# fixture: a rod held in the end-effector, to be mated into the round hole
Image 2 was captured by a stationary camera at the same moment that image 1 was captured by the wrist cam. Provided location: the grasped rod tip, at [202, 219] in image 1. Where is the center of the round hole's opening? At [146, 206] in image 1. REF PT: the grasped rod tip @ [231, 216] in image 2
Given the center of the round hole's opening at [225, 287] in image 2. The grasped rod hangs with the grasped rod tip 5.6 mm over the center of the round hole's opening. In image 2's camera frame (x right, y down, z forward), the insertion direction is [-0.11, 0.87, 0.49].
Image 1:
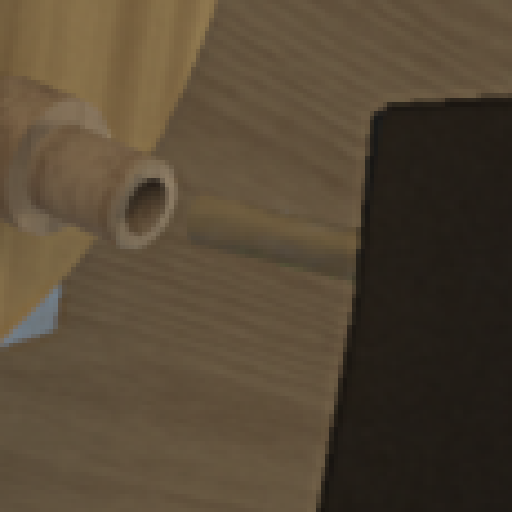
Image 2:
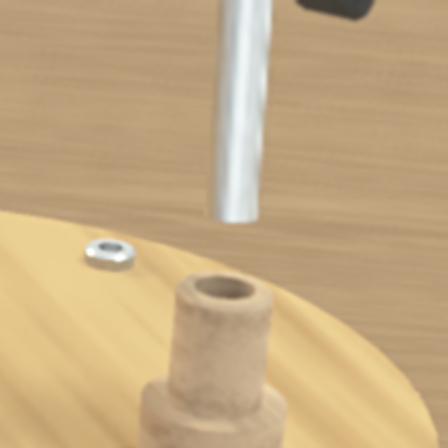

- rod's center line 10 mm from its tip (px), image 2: [240, 85]
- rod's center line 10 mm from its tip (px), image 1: [305, 243]
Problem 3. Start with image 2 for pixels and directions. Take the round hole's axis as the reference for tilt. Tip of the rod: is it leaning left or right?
Right.
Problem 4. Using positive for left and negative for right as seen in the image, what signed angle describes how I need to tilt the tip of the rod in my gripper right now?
2°
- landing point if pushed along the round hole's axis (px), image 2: [224, 283]
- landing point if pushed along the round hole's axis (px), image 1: [150, 197]
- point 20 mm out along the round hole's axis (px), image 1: [342, 292]
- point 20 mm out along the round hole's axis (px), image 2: [249, 36]
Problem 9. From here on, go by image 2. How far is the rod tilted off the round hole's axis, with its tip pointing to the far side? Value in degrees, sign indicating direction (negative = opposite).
-8
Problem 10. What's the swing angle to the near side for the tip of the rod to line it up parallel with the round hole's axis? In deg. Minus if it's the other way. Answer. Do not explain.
-8
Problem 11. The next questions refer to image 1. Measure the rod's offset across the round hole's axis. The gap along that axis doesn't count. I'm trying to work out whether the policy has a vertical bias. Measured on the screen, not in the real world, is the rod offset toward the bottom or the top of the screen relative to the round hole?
Top
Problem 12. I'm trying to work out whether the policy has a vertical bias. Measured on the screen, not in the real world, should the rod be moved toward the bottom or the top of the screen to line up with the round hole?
Bottom
